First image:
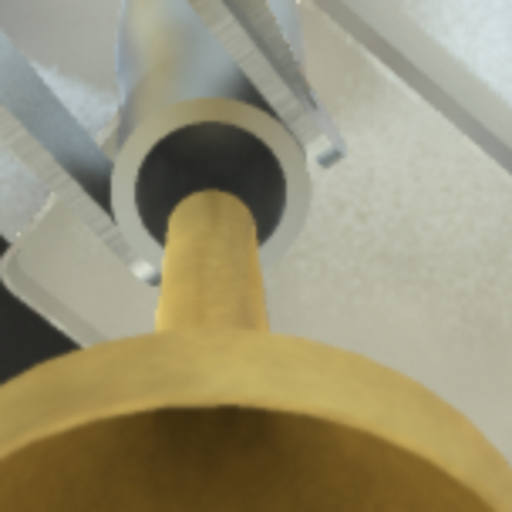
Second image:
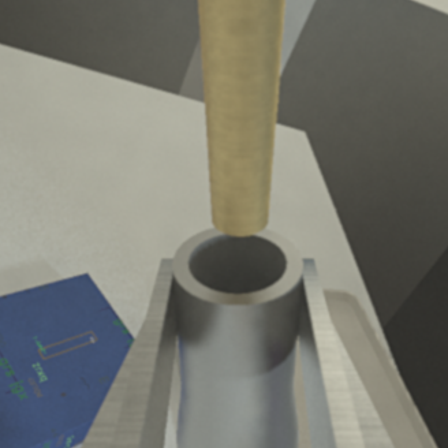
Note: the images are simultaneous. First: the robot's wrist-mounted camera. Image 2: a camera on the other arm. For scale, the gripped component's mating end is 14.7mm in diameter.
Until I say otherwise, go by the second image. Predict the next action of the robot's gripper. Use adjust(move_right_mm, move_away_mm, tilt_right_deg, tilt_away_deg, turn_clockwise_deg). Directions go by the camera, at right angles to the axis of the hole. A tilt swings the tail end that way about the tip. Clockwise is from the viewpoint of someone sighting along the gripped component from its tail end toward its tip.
adjust(-0.5, -0.8, 0, 0, 0)
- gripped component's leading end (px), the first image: [211, 231]
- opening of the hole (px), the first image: [210, 194]
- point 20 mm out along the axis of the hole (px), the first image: [211, 255]
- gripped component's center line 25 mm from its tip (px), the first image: [211, 318]
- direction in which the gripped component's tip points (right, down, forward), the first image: [-0.02, -0.54, 0.84]
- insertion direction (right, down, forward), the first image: [-0.02, -0.54, 0.84]
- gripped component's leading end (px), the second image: [240, 219]
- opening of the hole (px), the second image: [237, 261]
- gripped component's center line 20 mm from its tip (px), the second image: [240, 130]
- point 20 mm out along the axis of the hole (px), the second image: [237, 180]
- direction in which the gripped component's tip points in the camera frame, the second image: [0.00, 0.83, 0.56]
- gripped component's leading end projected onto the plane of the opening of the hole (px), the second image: [239, 259]
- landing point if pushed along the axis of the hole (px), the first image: [211, 200]

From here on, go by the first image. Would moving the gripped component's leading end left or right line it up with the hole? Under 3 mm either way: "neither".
neither
